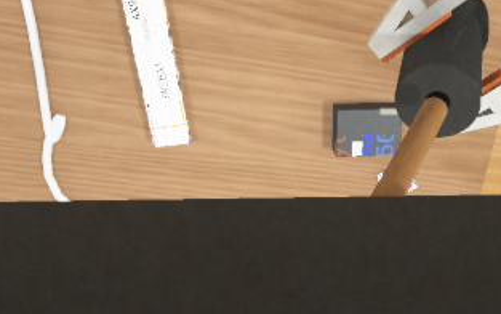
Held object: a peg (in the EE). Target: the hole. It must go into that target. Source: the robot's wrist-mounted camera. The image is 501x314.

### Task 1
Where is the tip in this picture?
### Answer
(435, 108)

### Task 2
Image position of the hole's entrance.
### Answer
(437, 102)

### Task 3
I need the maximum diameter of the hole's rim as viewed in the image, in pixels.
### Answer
26 px

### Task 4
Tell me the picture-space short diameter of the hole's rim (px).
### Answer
23 px

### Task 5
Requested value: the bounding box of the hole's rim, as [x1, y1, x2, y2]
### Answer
[424, 91, 450, 113]

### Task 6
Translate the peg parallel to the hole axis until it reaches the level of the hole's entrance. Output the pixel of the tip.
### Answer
(436, 95)

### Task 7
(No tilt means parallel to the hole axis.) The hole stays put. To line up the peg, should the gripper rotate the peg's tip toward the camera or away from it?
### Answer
Rotate the tip 2° toward the camera.

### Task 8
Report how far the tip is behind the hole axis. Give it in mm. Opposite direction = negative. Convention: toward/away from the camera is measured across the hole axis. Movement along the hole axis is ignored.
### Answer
-2

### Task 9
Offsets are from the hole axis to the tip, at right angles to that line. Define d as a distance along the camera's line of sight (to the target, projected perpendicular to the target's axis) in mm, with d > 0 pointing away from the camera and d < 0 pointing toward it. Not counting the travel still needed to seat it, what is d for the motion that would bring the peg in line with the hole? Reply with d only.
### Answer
2

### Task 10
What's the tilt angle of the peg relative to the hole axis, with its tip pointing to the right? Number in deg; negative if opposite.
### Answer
11
